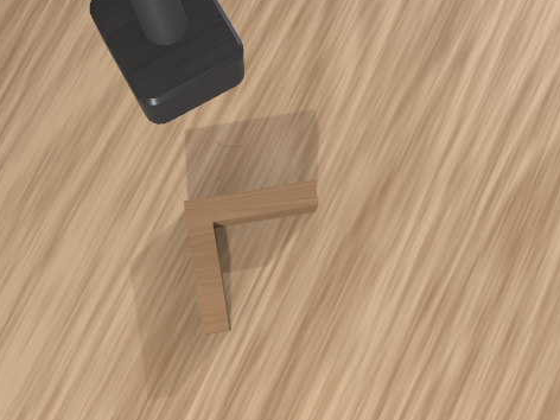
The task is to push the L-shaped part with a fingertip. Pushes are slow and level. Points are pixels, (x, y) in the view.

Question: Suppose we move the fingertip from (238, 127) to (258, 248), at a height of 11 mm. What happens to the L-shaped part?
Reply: It slides, and turns clockwise by about 25° (seen from above).
